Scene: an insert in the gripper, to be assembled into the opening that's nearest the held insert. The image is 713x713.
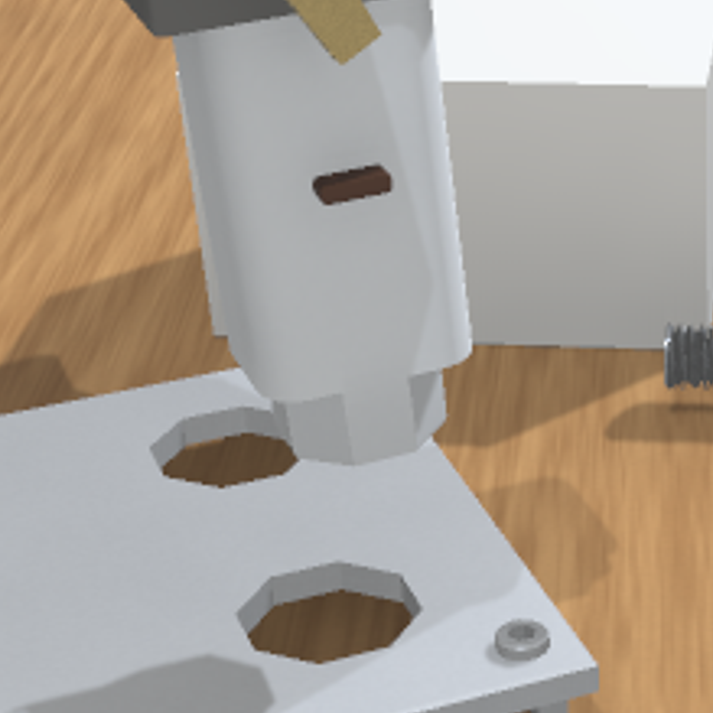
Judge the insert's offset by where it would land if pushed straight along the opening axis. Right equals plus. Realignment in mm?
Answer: -5.0 mm
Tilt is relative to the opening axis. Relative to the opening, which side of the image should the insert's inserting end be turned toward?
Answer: Left
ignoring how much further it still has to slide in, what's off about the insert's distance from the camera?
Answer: it's too close
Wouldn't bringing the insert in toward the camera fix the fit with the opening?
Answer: No
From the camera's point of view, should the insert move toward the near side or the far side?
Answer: Toward the far side.
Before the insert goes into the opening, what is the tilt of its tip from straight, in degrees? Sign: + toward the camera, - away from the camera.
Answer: +2°
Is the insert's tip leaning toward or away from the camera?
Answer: It's leaning toward the camera.
